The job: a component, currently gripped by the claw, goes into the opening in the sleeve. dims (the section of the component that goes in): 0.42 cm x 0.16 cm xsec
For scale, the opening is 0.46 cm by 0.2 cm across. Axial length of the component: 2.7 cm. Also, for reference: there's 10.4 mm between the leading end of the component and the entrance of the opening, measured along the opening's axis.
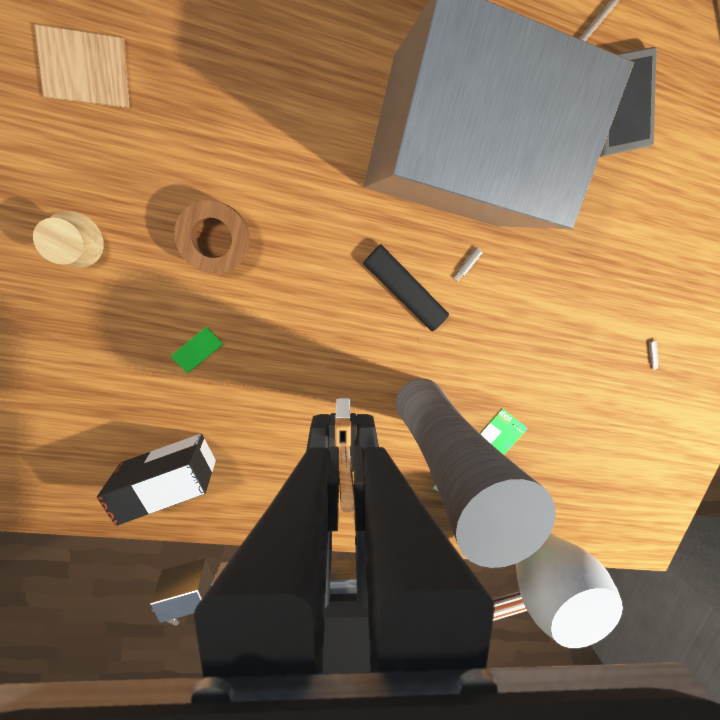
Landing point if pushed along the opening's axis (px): [342, 431]
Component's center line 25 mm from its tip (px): [347, 498]

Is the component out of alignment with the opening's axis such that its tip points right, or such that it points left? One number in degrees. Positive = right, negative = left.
-3.3

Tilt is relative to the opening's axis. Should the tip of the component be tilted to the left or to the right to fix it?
The tip should be tilted to the right.
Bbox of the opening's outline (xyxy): [339, 430, 345, 442]
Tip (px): [342, 447]

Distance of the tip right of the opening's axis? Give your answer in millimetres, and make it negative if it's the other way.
0.0

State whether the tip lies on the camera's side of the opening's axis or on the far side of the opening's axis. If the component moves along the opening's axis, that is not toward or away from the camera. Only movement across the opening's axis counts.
Camera's side

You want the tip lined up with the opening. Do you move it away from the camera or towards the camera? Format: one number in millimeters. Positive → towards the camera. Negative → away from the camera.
-2.0
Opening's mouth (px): [342, 436]
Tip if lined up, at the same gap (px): [342, 453]
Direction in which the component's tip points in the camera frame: [-0.10, -0.34, 0.93]

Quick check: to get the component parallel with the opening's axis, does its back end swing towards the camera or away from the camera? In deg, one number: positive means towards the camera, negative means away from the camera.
1.2
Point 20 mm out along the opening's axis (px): [342, 470]
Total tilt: 3.5°
